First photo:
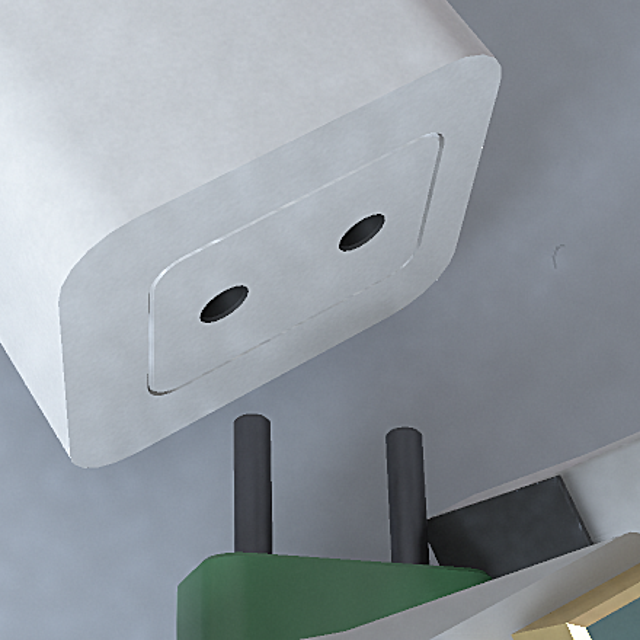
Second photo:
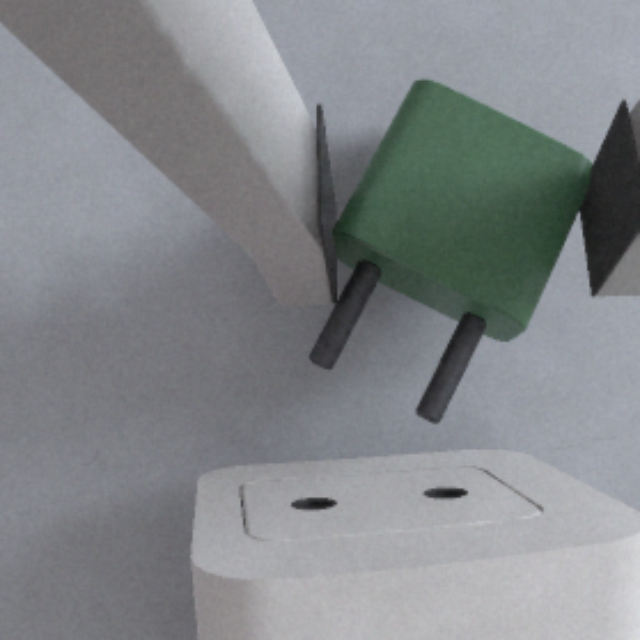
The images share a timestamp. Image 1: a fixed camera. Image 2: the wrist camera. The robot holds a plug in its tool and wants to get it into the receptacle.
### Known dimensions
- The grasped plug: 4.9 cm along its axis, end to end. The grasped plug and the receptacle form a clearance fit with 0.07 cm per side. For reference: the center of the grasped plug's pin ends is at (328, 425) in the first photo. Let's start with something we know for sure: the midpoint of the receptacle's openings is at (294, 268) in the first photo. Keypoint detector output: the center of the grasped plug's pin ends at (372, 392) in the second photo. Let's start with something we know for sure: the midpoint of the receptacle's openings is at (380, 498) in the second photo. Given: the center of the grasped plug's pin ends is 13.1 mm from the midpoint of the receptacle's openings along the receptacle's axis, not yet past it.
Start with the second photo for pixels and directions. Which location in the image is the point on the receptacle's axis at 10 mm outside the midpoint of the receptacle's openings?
(379, 429)

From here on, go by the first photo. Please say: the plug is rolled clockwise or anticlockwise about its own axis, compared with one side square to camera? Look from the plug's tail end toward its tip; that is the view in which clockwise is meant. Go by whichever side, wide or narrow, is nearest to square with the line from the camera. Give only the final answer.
clockwise

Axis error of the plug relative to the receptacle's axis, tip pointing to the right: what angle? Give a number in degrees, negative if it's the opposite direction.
31.4

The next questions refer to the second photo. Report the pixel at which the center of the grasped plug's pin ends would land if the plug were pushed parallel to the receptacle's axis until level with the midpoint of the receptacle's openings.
(375, 472)

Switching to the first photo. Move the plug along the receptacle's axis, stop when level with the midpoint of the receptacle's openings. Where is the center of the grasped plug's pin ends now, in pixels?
(269, 340)

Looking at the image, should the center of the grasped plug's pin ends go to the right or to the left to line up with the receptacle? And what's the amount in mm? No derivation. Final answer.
right, 7.3 mm

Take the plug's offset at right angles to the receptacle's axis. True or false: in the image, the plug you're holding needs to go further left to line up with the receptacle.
False

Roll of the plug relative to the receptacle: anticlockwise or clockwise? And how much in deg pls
clockwise, 11.5°

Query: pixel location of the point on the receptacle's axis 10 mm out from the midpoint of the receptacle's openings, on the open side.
(341, 334)

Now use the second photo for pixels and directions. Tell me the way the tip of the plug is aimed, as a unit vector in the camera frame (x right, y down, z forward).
[-0.46, 0.88, -0.15]

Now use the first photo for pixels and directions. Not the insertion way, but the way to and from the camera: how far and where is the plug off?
14.0 mm too far from the camera

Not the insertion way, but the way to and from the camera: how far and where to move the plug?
14.0 mm closer to the camera

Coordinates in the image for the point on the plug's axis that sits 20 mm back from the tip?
(334, 593)

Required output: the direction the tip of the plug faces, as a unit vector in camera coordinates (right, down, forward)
[0.00, -0.88, 0.47]

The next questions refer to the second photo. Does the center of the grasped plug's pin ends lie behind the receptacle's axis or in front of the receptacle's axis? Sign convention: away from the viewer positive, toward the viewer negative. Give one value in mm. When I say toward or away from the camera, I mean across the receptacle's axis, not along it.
15.8

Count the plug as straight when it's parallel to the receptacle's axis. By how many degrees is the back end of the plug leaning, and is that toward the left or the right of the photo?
28.5°, toward the right.
